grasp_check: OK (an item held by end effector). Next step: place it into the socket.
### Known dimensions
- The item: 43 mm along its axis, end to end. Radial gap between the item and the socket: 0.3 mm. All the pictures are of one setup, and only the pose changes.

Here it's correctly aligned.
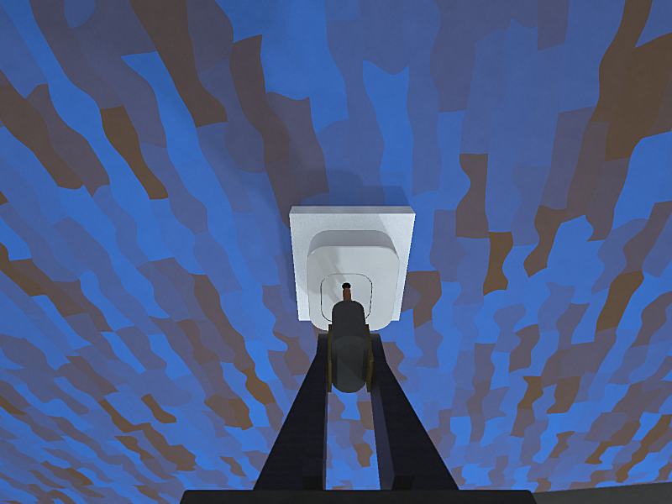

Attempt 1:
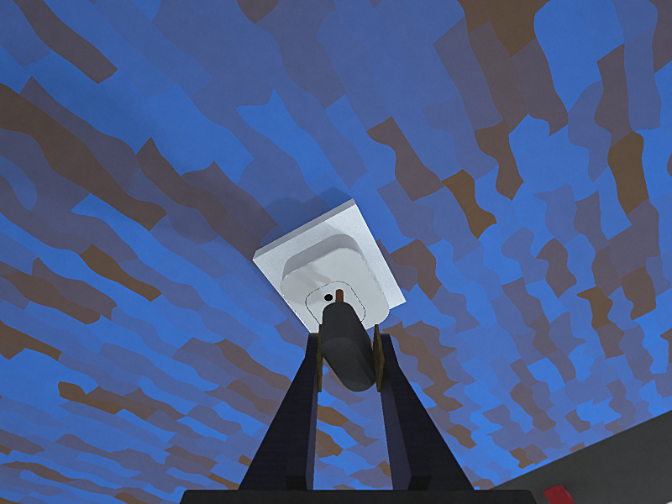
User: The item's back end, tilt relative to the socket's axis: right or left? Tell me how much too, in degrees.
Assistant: Left, 5 deg
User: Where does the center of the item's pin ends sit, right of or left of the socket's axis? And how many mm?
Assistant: Right, 6.3 mm
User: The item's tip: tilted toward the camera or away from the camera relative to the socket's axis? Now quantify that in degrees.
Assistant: Toward, 2 deg
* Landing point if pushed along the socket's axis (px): (345, 297)
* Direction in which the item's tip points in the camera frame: [0.00, -0.49, 0.87]

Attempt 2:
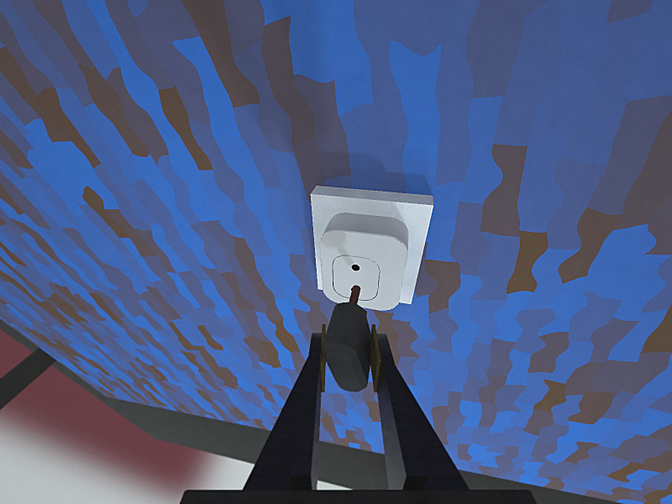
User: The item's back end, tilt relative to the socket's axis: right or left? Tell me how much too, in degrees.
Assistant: 0 deg
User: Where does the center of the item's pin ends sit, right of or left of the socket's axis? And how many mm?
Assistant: Right, 5.7 mm
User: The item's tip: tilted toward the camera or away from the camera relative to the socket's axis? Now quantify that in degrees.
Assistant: 0 deg
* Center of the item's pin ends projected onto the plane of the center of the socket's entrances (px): (365, 277)
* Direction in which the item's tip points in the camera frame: [0.23, -0.60, 0.77]

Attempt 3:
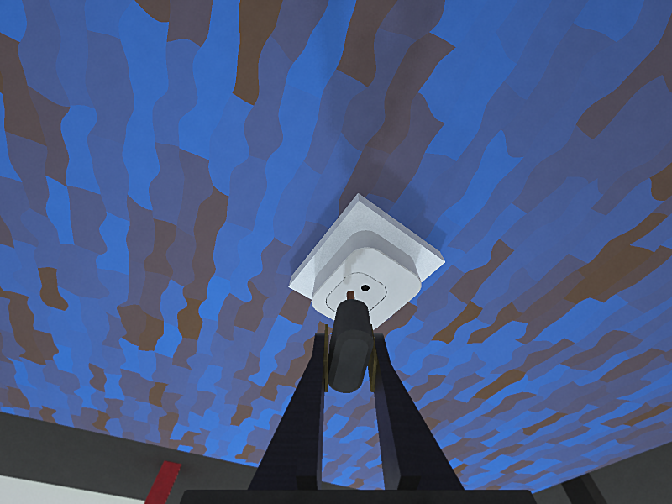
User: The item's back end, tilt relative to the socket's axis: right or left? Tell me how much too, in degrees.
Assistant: Right, 2 deg
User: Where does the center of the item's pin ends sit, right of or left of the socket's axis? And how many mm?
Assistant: Left, 5.1 mm
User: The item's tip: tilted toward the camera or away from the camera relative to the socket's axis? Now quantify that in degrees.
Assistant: Away, 9 deg
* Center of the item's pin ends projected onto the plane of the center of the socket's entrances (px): (347, 292)
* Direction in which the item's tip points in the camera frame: [0.01, -0.40, 0.91]

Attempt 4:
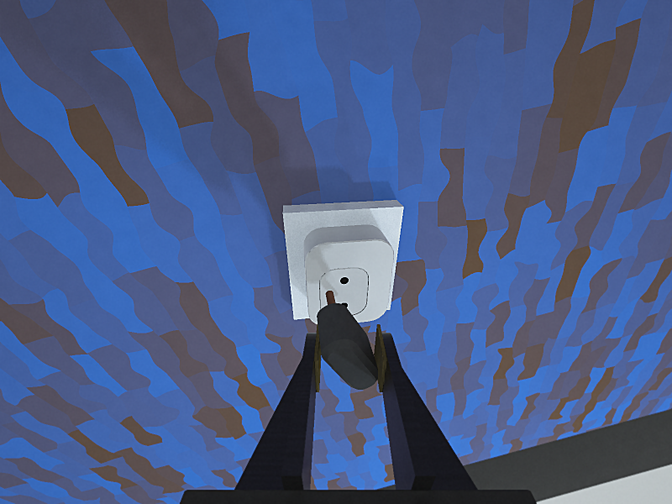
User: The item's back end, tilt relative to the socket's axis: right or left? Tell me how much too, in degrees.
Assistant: 0 deg
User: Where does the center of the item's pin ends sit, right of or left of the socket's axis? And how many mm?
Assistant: Left, 5.1 mm
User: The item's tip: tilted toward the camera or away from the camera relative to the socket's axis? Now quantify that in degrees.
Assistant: 0 deg
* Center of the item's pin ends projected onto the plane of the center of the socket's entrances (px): (335, 294)
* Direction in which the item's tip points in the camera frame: [-0.15, -0.49, 0.86]

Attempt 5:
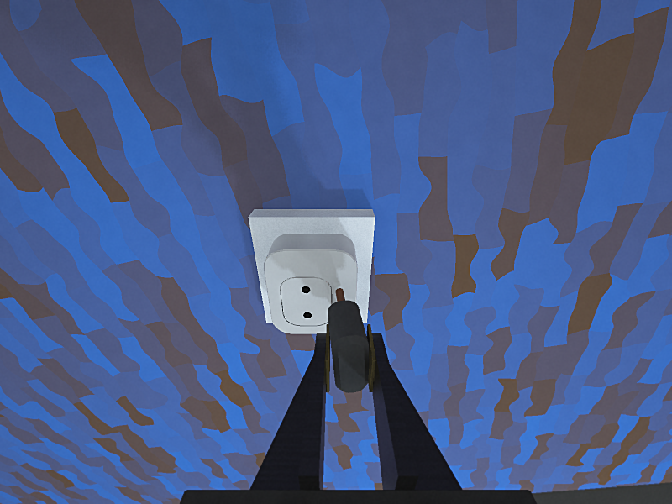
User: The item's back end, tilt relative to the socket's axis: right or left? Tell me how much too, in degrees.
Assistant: Right, 6 deg
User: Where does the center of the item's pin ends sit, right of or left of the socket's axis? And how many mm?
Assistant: Right, 19.3 mm
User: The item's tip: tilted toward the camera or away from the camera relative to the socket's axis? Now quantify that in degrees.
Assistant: Away, 1 deg
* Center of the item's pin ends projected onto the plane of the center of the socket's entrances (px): (340, 301)
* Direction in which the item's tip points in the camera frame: [-0.10, -0.49, 0.87]
